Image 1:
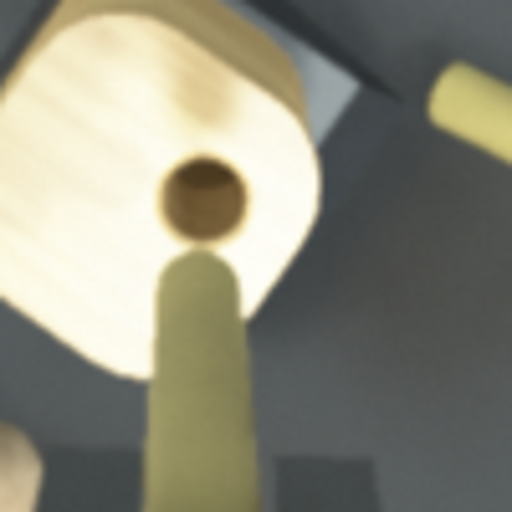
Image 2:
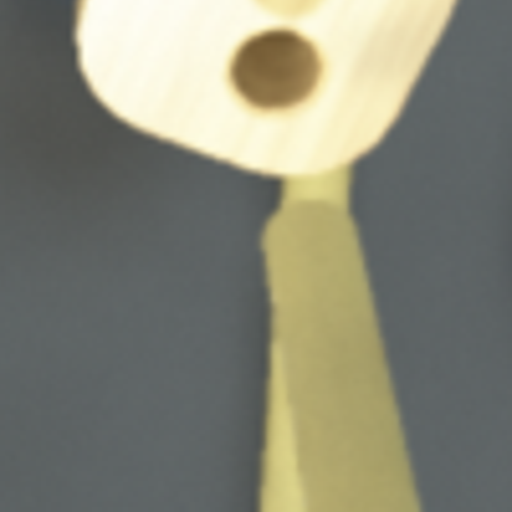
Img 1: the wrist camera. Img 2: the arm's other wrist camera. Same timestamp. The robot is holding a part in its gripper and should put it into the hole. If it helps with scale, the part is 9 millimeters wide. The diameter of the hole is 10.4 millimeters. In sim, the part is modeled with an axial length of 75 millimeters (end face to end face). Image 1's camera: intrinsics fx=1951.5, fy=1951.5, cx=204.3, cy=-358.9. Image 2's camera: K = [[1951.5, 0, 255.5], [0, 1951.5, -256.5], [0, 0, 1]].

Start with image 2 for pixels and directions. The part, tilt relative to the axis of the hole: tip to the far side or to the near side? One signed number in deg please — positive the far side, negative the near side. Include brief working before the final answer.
Tip at (309, 238)
30 mm back along its center line: (349, 448)
If it were straight, that would be at (346, 441)
The difference has a component of 7.6 px to the far side
At about 10.02 px/mm, that's 7.6 / 10.02 = 0.8 mm
Its rear end leans asin(0.8 / 30) = 2° that way, so its tip points to the near side
Answer: -2
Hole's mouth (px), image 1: (203, 201)
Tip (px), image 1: (198, 292)
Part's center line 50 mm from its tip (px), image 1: (202, 505)
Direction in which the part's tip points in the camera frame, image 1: [-0.01, 0.00, 1.00]
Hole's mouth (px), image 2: (277, 73)
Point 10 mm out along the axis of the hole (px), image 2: (284, 117)
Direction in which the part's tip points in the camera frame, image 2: [-0.08, -0.34, 0.94]
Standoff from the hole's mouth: 33.7 mm
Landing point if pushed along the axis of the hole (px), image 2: (280, 72)
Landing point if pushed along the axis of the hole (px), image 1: (203, 198)
